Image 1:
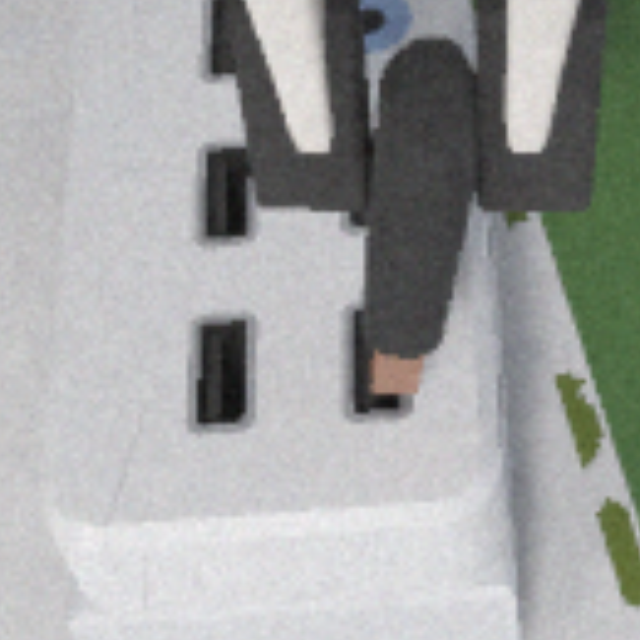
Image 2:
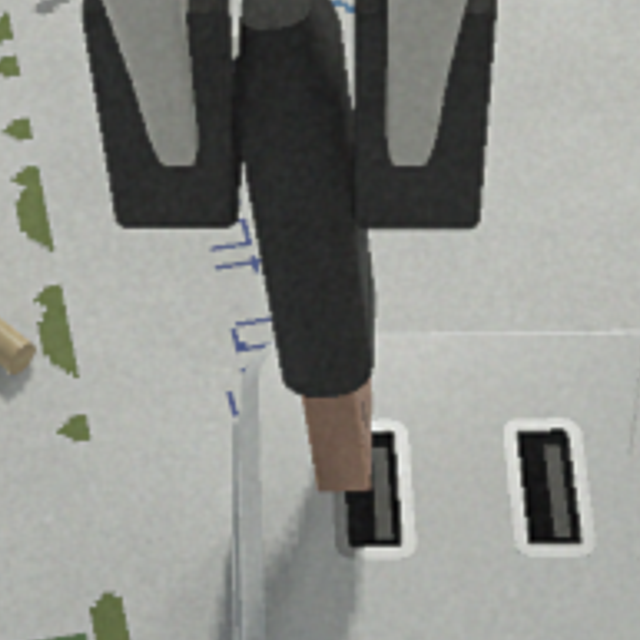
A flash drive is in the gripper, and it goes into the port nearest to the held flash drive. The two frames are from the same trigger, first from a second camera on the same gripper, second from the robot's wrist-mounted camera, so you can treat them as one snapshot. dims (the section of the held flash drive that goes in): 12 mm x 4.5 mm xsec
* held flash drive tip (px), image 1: (397, 337)
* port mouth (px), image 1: (376, 359)
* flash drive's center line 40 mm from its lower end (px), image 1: (427, 126)
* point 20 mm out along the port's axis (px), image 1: (352, 235)
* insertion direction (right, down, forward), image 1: [0.11, 0.50, 0.86]
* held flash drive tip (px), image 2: (345, 443)
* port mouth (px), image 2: (372, 488)
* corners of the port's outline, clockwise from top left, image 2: (341, 430), (395, 430), (403, 547), (348, 548)
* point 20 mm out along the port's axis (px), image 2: (388, 352)
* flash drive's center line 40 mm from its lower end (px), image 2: (285, 47)
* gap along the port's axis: 5 mm
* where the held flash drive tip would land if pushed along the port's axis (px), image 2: (342, 477)
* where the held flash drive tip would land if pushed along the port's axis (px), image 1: (402, 367)
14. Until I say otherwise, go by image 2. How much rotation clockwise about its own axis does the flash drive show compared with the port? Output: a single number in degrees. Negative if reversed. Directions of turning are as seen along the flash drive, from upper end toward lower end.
+4
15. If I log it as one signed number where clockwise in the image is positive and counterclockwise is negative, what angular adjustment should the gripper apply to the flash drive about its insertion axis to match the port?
-4°
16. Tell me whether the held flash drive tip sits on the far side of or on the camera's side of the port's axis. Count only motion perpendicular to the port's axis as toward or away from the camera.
far side
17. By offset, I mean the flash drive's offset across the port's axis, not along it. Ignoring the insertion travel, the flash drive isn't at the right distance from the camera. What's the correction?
Bring it closer to the camera.
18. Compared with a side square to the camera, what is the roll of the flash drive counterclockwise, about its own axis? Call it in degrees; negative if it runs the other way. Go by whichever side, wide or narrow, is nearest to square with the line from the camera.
-8
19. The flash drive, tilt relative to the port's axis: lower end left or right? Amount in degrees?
right, 10°
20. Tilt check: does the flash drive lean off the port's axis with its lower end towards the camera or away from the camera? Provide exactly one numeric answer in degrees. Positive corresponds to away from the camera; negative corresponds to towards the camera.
-11
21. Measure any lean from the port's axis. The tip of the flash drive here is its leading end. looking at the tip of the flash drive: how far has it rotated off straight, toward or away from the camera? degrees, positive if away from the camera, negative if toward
-11°
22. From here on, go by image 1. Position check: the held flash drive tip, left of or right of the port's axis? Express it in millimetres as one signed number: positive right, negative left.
+2
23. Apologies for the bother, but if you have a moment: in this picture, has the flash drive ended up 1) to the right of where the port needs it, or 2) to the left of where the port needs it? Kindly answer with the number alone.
1
